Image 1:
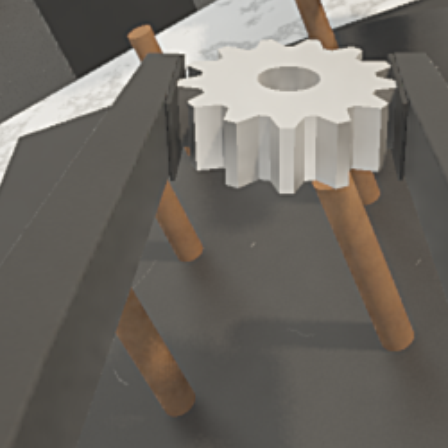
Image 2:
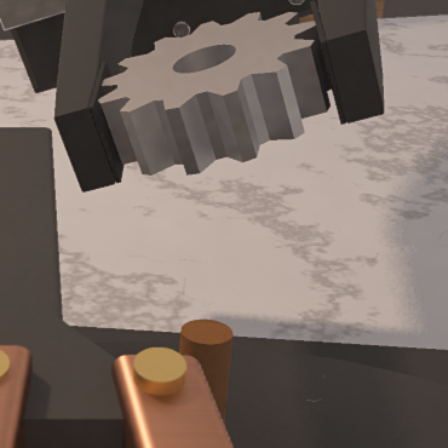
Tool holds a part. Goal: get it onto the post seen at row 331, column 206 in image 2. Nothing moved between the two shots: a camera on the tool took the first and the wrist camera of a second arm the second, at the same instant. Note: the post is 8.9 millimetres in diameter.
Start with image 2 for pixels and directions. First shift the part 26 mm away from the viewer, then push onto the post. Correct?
No. That move goes the wrong way. Tilt the part's top 20 degrees to the right and 7 degrees away from the viewer, pivoting on its leading end. Shift the part 26 mm toward the viewer. Then slide it straight on.
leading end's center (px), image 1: [288, 138]
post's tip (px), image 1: [331, 177]
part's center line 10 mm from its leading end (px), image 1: [288, 89]
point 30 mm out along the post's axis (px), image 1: [286, 69]
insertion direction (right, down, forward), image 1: [0.34, 0.82, 0.46]
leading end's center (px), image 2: [222, 120]
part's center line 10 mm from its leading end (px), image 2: [207, 70]
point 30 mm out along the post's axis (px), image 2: [220, 164]
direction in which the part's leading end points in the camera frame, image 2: [0.32, 0.84, 0.44]
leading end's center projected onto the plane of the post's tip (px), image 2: [211, 268]
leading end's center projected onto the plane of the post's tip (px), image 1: [337, 252]
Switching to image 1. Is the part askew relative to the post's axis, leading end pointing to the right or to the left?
left
